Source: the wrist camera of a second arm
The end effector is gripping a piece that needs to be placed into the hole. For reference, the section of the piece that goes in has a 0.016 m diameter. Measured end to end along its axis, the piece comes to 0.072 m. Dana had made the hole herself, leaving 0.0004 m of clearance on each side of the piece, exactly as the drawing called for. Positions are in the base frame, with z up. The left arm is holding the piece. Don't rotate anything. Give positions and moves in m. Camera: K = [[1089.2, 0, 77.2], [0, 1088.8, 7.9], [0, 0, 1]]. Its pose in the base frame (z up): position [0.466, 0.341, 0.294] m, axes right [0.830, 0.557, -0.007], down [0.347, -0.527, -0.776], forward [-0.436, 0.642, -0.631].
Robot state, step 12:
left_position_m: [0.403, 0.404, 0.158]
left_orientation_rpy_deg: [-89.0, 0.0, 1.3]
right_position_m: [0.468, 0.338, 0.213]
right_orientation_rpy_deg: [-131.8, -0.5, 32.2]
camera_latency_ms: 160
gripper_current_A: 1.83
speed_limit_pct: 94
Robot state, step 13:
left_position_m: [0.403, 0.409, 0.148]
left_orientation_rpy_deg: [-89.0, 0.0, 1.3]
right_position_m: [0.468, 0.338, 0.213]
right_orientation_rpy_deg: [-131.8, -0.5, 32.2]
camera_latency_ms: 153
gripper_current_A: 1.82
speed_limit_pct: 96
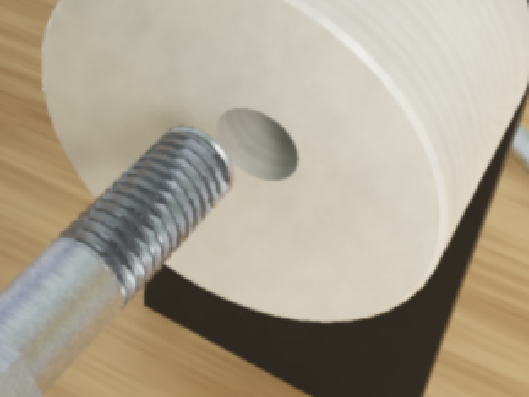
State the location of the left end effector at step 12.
[0.403, 0.404, 0.158]
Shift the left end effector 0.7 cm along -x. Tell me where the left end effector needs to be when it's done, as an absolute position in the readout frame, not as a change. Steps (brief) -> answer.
Now at [0.403, 0.409, 0.148]
Move by [-0.007, 0.000, 0.000]
x: 0.403 - 0.007 = 0.396
y: 0.409 + 0.000 = 0.409
z: 0.148 + 0.000 = 0.148
Final answer: [0.396, 0.409, 0.148]
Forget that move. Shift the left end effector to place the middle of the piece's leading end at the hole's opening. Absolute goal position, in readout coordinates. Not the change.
[0.410, 0.418, 0.148]
